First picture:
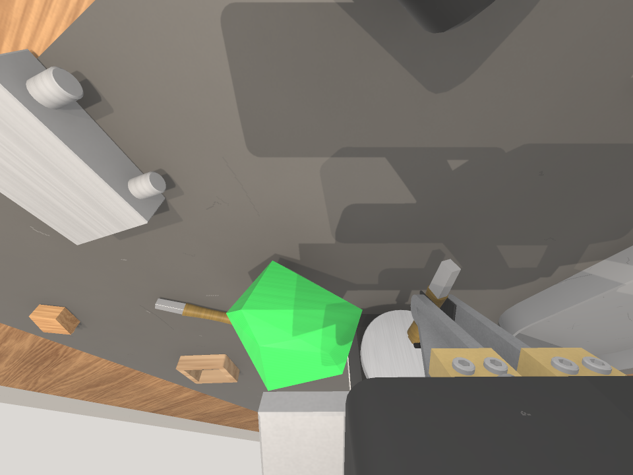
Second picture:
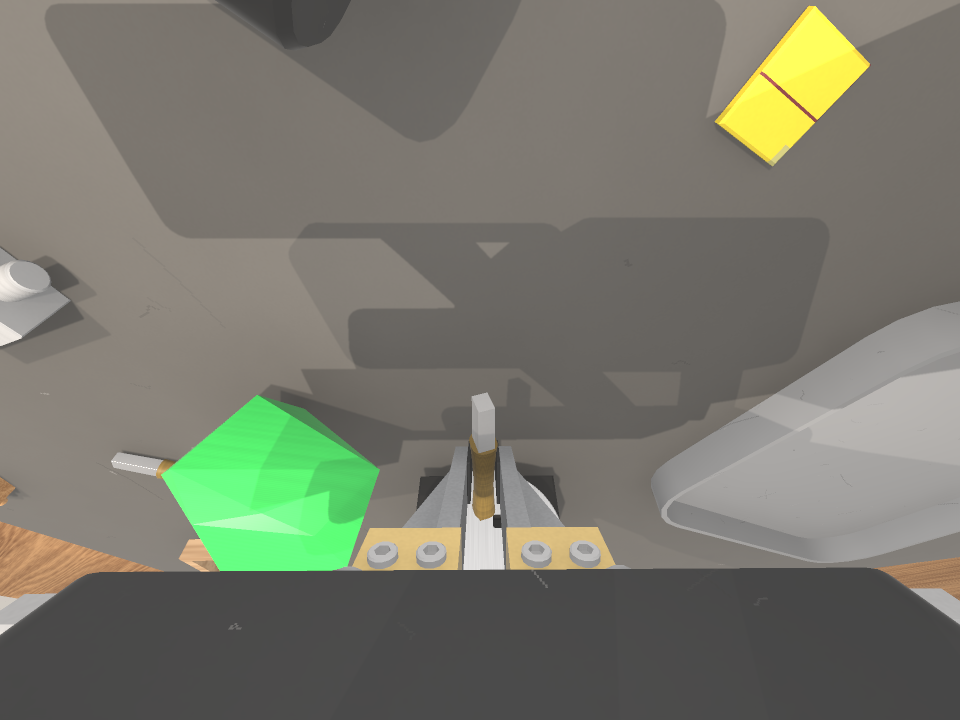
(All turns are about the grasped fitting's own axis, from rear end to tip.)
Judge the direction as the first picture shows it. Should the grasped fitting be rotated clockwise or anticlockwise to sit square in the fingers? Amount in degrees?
clockwise, 19°
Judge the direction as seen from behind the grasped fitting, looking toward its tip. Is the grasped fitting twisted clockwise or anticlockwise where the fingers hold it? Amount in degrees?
anticlockwise, 19°
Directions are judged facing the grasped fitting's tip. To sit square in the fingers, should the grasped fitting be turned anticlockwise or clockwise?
anticlockwise
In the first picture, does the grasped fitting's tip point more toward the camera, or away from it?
away
